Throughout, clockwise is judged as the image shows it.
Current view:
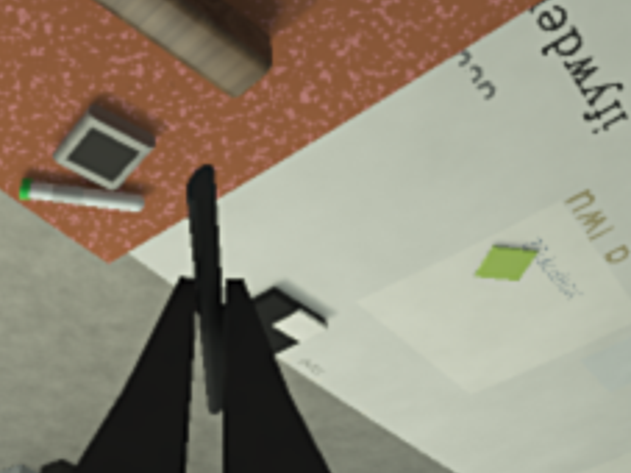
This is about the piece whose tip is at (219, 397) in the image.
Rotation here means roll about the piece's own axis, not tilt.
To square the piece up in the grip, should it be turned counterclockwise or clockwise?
Counterclockwise
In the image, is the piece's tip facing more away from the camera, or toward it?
Away
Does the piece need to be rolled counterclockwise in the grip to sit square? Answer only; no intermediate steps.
Yes
